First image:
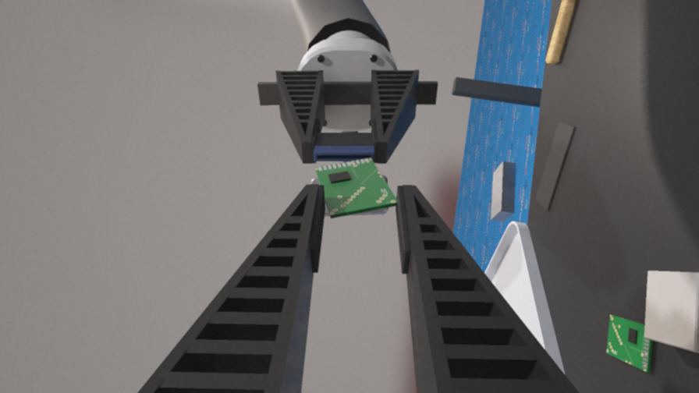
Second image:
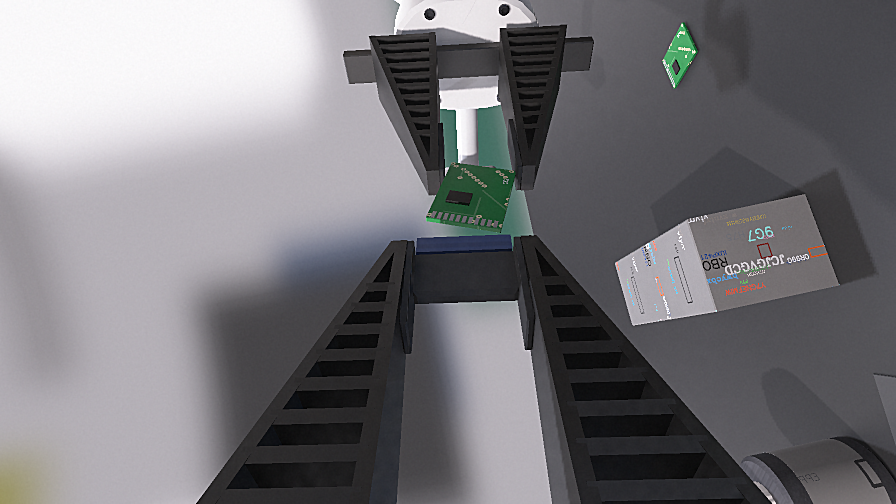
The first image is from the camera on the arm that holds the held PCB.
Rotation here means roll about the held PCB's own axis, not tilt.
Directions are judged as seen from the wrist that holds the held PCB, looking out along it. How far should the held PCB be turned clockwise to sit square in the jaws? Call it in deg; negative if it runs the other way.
4
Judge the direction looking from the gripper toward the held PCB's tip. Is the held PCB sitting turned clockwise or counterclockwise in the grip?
counterclockwise
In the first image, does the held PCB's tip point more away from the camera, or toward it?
away
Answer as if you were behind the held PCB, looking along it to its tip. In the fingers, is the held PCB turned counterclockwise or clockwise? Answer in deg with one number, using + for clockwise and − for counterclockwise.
-4
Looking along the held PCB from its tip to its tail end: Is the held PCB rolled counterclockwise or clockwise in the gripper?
clockwise
